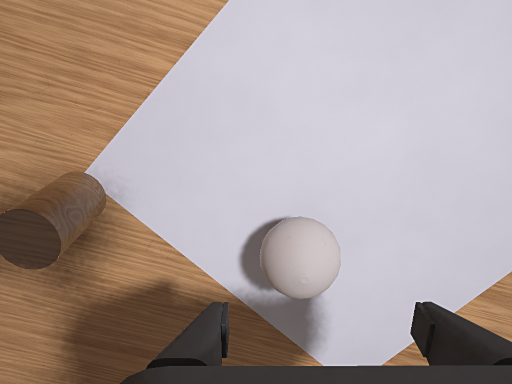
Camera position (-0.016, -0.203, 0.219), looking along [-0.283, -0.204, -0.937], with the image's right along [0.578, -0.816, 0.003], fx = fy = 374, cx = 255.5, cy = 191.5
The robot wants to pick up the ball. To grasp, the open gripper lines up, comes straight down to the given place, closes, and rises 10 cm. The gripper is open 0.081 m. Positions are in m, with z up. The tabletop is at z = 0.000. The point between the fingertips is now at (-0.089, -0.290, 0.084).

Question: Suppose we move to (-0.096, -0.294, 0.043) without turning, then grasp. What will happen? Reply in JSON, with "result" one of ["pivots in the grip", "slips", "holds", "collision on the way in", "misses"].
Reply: {"result": "slips"}
